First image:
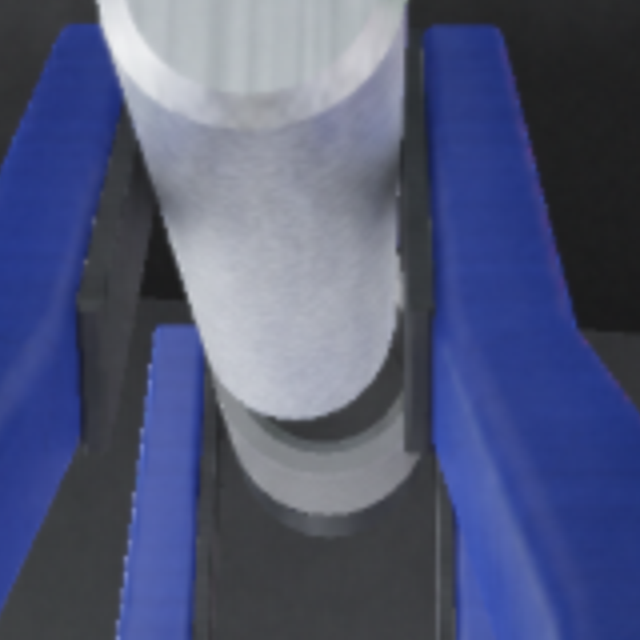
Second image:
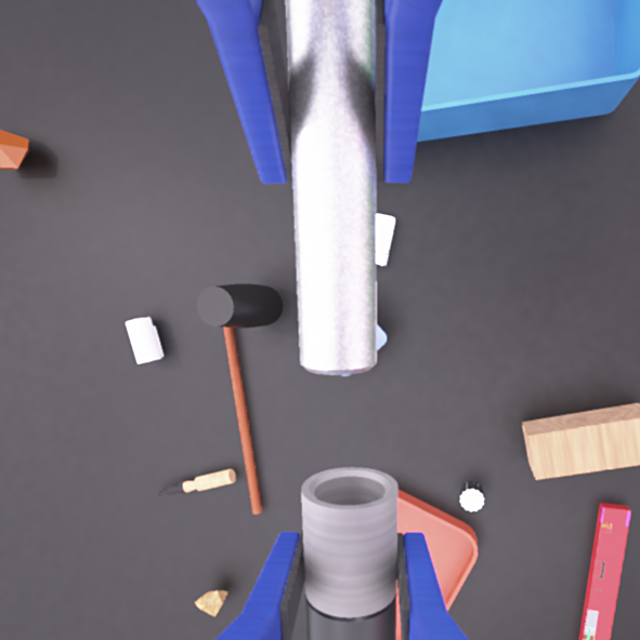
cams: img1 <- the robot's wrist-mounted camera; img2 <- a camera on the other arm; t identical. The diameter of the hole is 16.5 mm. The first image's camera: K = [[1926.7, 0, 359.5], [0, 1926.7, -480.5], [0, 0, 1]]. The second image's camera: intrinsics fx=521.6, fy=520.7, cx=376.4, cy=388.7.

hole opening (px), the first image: [325, 346]
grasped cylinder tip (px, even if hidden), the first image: [298, 318]
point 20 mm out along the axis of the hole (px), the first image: [321, 297]
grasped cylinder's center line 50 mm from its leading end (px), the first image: [272, 126]
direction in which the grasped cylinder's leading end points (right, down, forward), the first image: [0.00, 0.58, 0.82]
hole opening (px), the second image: [350, 486]
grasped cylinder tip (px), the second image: [338, 368]
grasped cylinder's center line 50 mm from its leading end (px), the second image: [333, 106]
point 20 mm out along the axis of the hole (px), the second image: [348, 403]
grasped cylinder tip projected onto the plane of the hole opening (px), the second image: [341, 493]
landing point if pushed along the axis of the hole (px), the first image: [306, 386]
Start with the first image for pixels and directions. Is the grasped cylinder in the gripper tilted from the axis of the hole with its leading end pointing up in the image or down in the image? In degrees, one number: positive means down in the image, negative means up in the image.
1
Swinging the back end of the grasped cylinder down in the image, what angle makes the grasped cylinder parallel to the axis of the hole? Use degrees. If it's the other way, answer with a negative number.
1
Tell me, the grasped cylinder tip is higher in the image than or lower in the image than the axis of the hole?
lower
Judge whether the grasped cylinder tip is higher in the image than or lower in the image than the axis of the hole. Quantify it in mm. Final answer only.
lower, 3.6 mm
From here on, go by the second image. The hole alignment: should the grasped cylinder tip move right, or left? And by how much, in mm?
right, 2.0 mm
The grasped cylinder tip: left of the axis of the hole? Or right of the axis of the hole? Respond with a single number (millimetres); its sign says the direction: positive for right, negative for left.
-2.0
